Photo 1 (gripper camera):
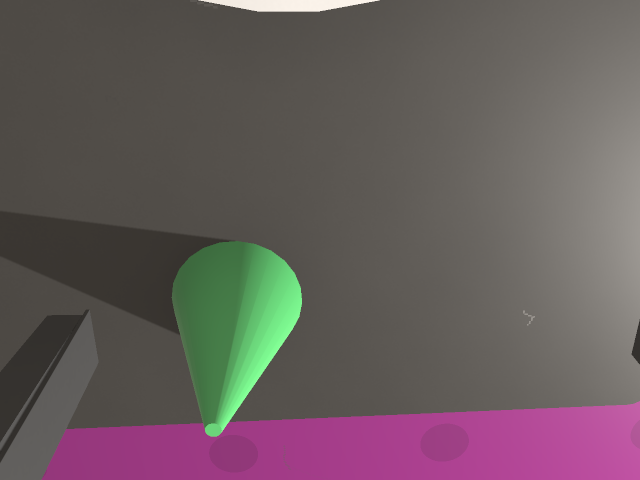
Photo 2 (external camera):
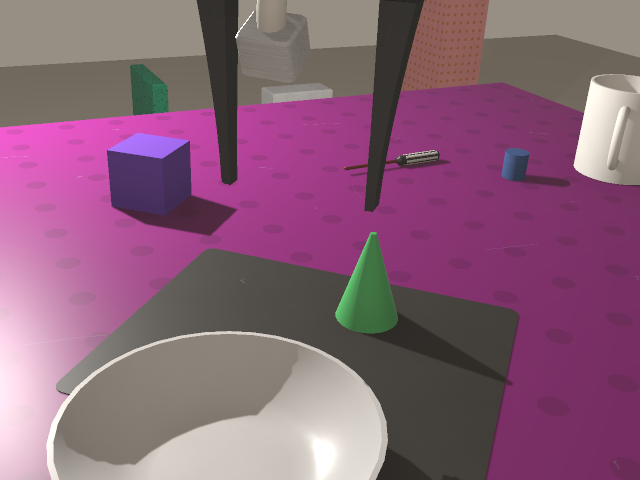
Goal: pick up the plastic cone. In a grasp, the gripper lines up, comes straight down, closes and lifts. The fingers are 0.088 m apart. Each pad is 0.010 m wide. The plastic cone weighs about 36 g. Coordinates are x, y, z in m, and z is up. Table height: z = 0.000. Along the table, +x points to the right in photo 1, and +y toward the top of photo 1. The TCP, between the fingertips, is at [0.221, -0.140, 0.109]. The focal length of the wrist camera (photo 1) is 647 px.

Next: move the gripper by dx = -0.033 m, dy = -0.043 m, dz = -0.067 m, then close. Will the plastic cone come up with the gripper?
No.

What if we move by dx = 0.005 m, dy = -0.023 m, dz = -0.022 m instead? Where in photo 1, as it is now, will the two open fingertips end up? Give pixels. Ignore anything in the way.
[164, 369] and [586, 362]

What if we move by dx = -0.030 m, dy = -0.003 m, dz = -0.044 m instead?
[17, 238] and [411, 234]

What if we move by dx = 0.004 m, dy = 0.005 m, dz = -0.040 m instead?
[162, 215] and [572, 210]

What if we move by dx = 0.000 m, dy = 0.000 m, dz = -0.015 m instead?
[118, 291] and [599, 285]

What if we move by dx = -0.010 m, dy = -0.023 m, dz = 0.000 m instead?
[56, 447] and [557, 438]
